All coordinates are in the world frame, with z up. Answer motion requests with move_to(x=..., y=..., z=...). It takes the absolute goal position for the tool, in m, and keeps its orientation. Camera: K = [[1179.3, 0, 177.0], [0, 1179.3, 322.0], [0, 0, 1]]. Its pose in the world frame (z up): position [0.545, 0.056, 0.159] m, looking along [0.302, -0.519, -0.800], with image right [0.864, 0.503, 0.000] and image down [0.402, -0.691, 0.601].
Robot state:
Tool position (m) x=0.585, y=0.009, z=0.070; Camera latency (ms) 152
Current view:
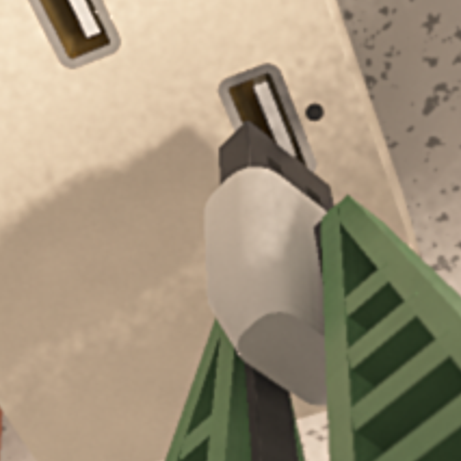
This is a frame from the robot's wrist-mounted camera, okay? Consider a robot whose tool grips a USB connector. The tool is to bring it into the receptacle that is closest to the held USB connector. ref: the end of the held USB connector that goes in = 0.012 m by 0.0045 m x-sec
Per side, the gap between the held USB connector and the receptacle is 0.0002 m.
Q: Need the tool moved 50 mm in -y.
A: move_to(x=0.585, y=-0.041, z=0.070)
